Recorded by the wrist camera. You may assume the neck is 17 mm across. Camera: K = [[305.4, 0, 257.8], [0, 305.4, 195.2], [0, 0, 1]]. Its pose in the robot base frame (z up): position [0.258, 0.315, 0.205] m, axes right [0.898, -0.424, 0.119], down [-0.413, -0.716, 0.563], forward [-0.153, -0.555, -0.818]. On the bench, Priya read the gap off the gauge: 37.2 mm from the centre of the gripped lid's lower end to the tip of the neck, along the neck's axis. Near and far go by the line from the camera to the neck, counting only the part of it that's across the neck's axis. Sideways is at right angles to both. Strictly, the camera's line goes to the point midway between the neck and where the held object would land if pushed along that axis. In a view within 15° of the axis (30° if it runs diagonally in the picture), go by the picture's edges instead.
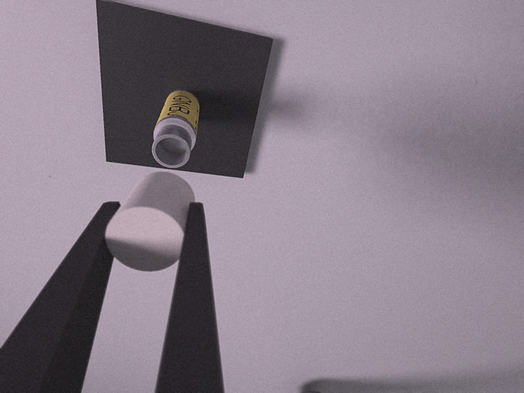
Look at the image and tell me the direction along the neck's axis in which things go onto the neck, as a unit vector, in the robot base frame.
[0.00, 0.00, -1.00]
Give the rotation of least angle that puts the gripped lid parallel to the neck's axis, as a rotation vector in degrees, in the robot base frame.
[9, -2, 0]
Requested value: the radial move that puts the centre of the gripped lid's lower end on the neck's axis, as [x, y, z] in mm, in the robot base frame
[-1.4, 1.3, 0.0]
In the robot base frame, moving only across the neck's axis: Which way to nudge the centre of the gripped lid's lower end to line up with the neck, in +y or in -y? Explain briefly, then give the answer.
Move right ≈ -1.9 mm, along [0.70, -0.72, 0.00]
Move away from the camera ≈ 0.0 mm, along [-0.72, -0.70, 0.00]
y: -1.9 × -0.72 + 0.0 × -0.7 = 1.4 mm
Answer: +y
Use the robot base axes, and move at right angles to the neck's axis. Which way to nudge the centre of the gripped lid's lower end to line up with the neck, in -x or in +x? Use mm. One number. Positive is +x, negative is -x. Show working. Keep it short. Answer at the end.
Move right ≈ -1.9 mm, along [0.70, -0.72, 0.00]
Move away from the camera ≈ 0.0 mm, along [-0.72, -0.70, 0.00]
x: -1.9 × 0.7 + 0.0 × -0.72 = -1.3 mm
Answer: -1.3
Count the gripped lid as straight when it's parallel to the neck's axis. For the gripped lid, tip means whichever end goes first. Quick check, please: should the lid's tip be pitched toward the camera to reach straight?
Yes
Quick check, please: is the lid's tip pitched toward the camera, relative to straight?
No
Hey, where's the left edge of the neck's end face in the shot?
x=152, y=146
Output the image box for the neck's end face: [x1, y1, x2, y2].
[151, 134, 190, 168]
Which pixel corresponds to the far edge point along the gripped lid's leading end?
x=158, y=224
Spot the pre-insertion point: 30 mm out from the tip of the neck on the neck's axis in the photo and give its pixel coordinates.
x=162, y=187
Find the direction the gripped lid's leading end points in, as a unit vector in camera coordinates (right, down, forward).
[-0.08, -0.43, 0.90]
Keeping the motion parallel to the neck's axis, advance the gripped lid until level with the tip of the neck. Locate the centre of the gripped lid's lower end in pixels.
x=175, y=152
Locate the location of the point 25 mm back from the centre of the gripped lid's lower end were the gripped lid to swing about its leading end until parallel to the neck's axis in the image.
x=153, y=248
